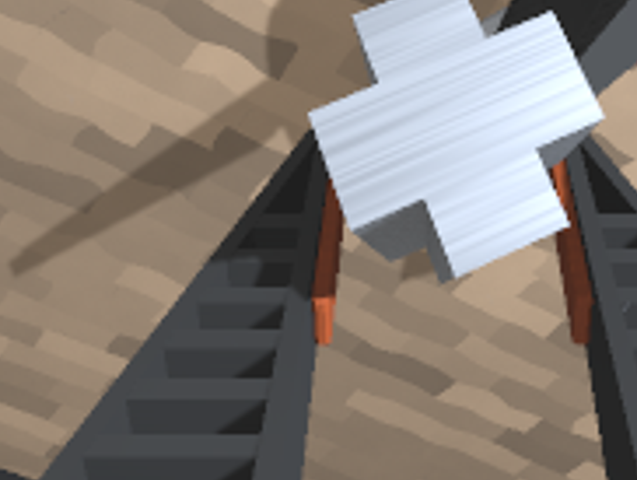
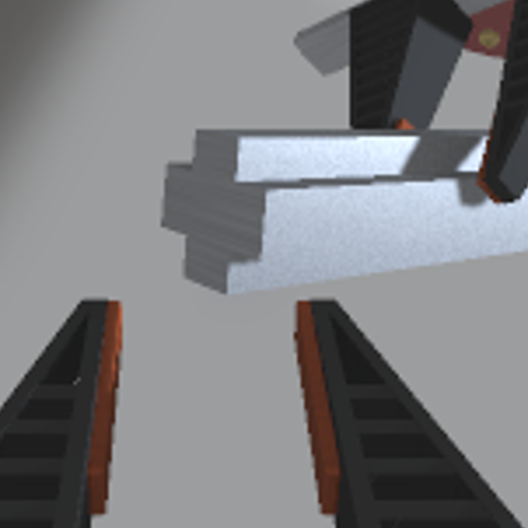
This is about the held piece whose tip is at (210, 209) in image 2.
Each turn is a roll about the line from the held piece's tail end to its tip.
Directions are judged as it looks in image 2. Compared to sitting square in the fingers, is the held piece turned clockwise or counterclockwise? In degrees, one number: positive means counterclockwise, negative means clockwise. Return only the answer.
-23
